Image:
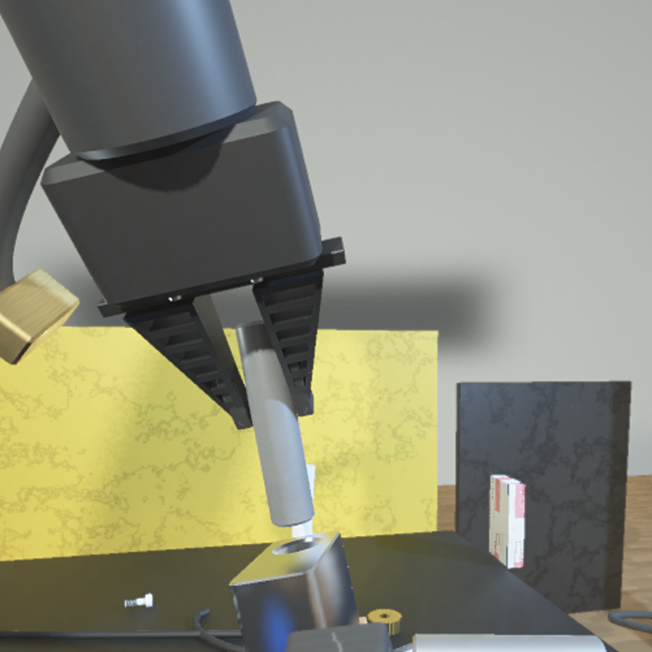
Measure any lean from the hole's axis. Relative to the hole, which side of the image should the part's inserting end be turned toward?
Right
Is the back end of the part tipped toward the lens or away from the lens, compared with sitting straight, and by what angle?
Toward the lens, 4°
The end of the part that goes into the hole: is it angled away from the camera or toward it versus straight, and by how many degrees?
Away from the camera, 4°
